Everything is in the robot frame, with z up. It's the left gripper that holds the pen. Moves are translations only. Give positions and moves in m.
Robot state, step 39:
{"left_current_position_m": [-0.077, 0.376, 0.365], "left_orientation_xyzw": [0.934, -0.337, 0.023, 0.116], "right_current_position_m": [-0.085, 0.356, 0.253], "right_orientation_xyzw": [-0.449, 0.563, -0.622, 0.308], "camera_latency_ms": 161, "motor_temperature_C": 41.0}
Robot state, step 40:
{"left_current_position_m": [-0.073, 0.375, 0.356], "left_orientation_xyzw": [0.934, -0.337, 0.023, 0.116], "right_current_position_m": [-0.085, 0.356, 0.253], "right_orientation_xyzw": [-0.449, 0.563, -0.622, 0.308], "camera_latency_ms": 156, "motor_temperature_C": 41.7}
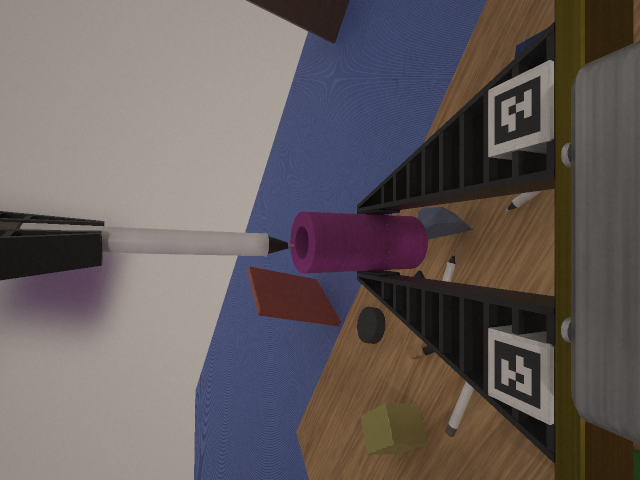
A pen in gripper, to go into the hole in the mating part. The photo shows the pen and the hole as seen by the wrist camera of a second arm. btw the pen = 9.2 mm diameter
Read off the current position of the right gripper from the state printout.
[-0.085, 0.356, 0.253]

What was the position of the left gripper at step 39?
[-0.077, 0.376, 0.365]

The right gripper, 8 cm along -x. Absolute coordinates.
[-0.165, 0.356, 0.253]
